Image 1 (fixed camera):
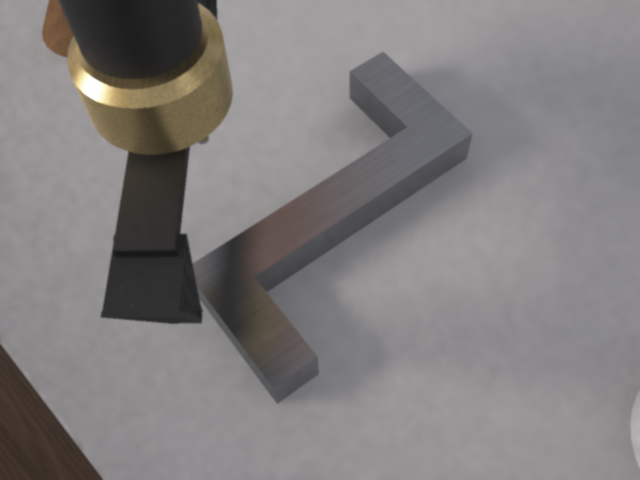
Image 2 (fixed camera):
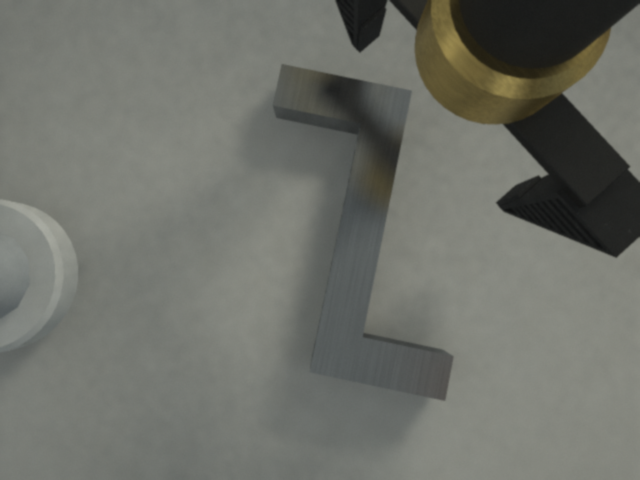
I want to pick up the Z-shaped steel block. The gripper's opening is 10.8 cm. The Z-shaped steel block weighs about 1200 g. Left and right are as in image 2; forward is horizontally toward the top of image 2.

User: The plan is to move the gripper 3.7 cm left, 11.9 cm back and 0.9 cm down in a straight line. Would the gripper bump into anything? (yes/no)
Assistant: no
